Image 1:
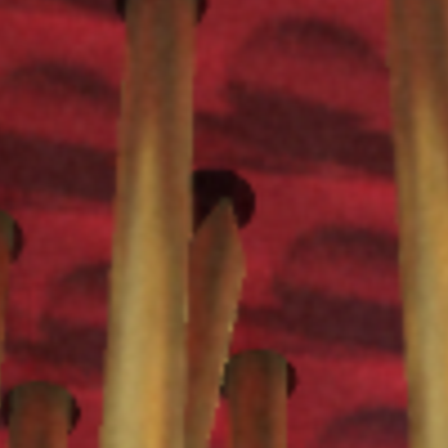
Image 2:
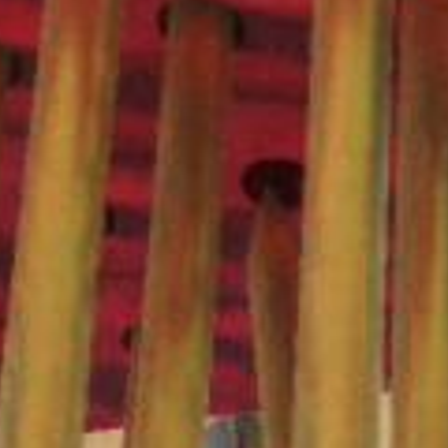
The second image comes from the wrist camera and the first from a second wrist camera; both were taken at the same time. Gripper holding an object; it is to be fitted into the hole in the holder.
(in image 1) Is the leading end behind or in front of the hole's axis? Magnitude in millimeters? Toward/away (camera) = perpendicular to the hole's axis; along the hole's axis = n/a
0 mm
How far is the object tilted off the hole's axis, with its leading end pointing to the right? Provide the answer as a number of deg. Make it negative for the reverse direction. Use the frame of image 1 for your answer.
7
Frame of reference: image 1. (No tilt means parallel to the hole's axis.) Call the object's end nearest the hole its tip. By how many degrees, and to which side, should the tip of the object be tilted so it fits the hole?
7° to the left
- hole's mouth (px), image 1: (212, 202)
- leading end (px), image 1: (226, 201)
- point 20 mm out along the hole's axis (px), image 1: (208, 426)
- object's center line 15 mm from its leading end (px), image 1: (190, 364)
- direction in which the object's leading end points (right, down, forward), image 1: [0.14, -0.76, 0.64]
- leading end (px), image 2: (268, 190)
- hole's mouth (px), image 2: (280, 185)
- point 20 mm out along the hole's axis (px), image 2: (266, 437)
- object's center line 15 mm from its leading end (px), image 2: (288, 374)
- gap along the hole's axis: 0 mm
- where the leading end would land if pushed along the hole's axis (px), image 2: (268, 188)
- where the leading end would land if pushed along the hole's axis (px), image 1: (226, 199)
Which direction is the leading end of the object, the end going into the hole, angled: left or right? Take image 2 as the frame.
left
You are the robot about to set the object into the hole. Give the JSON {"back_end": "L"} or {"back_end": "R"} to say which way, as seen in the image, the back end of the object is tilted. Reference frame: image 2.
{"back_end": "R"}
